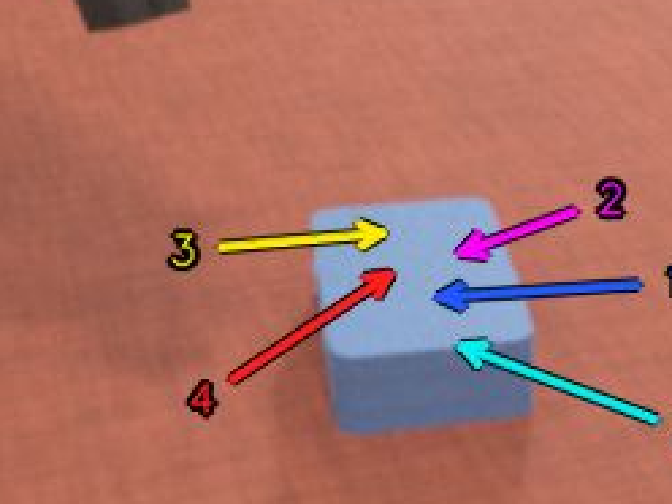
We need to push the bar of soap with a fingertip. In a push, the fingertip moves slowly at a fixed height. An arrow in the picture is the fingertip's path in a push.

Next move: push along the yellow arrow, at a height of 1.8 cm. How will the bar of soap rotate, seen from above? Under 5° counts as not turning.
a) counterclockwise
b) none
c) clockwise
c

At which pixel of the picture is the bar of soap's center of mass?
(417, 307)

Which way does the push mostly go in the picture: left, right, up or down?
right

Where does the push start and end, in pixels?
From (221, 247) to (382, 233)
